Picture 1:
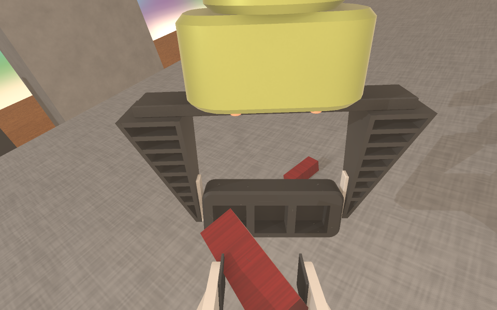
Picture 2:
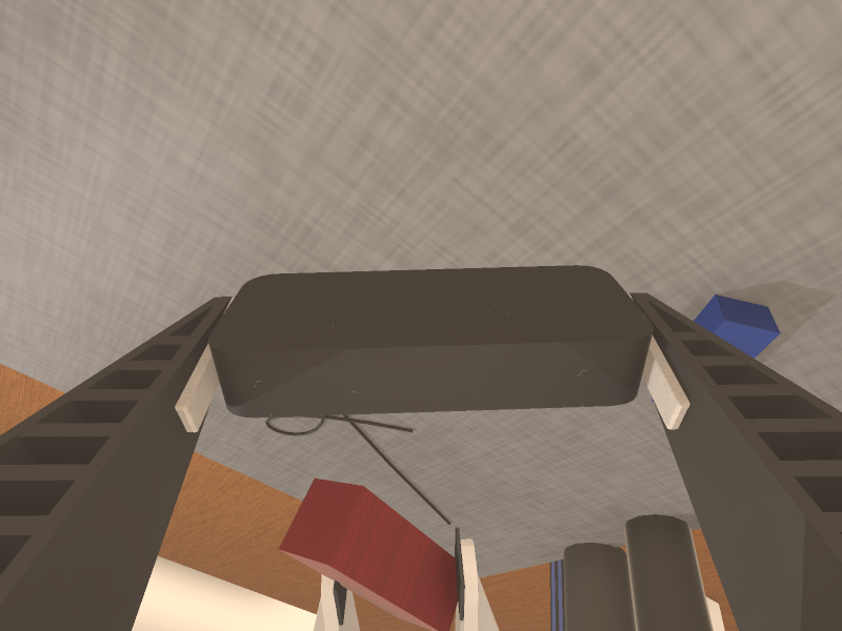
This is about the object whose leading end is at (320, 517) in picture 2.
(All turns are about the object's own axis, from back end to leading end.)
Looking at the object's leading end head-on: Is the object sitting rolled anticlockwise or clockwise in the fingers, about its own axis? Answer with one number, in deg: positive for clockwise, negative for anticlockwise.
26
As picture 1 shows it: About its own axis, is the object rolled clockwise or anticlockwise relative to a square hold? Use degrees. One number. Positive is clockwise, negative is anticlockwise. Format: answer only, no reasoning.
-26
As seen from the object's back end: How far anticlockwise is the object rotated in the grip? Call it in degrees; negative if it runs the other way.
26
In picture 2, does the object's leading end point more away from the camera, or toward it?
Toward
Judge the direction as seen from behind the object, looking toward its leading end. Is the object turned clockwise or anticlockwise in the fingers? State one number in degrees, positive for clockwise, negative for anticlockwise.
-26
